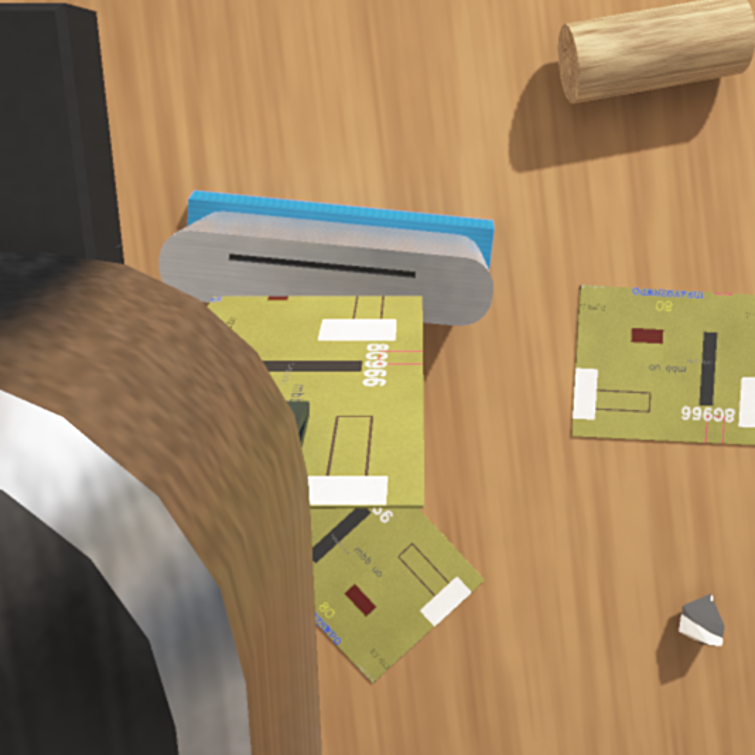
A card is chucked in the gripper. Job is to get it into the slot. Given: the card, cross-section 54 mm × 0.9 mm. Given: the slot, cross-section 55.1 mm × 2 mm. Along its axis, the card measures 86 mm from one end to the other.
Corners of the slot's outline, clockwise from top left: (229, 253), (414, 271), (414, 278), (229, 260)
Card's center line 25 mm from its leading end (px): (306, 341)
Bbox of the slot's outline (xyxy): [229, 253, 414, 278]
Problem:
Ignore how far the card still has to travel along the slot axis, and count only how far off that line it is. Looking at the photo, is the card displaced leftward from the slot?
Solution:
No
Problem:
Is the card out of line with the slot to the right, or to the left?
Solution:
right
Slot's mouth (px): (322, 266)
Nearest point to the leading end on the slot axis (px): (309, 289)
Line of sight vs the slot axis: 13°
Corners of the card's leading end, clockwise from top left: (218, 296), (416, 295), (416, 299), (219, 299)
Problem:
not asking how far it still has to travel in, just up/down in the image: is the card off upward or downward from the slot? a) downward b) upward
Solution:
a
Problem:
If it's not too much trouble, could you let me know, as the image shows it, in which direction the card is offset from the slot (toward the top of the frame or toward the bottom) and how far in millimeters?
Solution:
Toward the bottom of the frame, 2.1 mm
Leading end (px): (318, 297)
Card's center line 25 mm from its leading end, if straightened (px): (305, 322)
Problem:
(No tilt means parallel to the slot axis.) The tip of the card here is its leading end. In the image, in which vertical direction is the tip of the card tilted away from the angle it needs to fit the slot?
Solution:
Up
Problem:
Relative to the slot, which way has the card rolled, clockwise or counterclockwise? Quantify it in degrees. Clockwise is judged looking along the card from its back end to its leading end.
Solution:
6° counterclockwise
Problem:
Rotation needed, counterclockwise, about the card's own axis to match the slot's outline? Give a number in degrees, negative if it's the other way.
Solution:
-6
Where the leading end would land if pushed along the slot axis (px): (329, 273)
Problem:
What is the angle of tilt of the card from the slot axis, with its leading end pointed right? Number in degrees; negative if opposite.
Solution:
0
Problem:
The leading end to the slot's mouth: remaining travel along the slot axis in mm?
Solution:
Unclear when looking along the axis: probably 9 to 35 mm. A look from the side would settle it.
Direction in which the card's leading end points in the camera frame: [-0.01, -0.46, 0.89]
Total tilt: 10°
